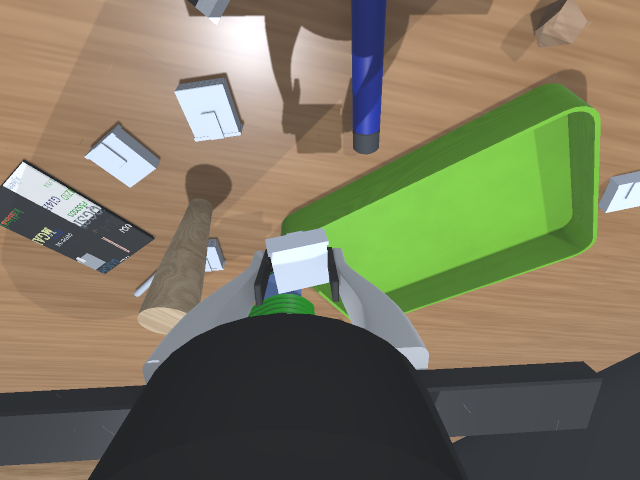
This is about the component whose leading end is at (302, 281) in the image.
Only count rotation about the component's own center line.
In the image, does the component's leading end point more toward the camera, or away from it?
away

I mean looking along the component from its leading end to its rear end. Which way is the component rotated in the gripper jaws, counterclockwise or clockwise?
clockwise

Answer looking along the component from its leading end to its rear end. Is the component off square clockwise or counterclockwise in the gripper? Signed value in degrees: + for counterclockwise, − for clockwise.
-11

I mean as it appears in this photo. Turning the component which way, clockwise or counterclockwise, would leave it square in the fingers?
clockwise

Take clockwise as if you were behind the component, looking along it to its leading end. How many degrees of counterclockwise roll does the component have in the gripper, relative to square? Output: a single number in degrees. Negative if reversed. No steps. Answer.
+11
